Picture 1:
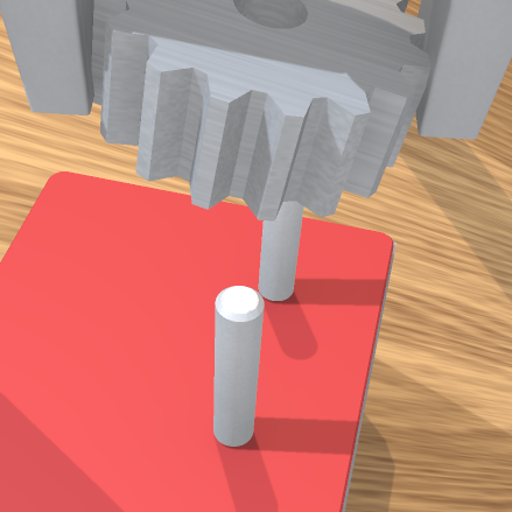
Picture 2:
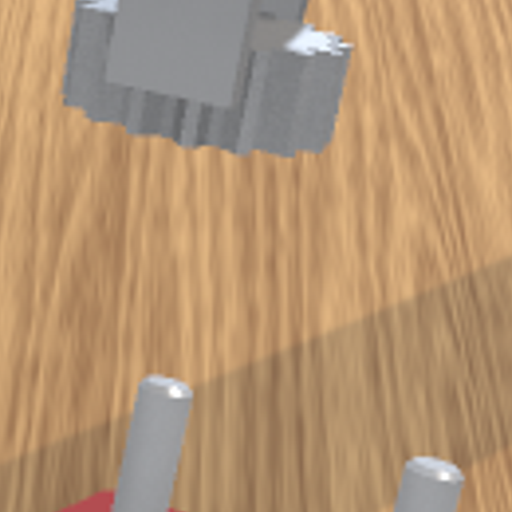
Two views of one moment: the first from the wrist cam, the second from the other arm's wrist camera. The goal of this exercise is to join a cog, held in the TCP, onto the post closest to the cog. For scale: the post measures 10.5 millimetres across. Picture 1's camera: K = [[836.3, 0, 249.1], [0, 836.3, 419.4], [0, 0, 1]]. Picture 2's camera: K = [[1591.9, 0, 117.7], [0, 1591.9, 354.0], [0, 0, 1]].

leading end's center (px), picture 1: [247, 111]
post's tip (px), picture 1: [240, 299]
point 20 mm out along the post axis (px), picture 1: [243, 228]
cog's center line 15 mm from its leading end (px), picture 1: [266, 24]
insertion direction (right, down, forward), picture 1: [-0.04, 0.57, 0.82]
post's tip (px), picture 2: [167, 382]
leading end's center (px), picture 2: [195, 117]
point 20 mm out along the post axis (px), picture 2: [189, 280]
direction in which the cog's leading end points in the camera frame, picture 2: [-0.16, 0.92, 0.35]
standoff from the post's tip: 50 mm
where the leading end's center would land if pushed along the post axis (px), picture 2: [141, 375]
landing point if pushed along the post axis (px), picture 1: [237, 317]
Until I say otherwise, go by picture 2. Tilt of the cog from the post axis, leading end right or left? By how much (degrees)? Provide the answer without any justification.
right, 1 deg
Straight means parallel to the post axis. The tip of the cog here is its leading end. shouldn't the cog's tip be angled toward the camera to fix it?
yes
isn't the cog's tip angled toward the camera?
no
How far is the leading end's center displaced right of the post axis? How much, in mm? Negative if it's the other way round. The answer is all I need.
-5
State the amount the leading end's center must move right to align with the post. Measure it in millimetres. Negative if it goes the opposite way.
+5
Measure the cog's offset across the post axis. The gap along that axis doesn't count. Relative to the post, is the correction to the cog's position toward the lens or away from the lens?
Toward the lens
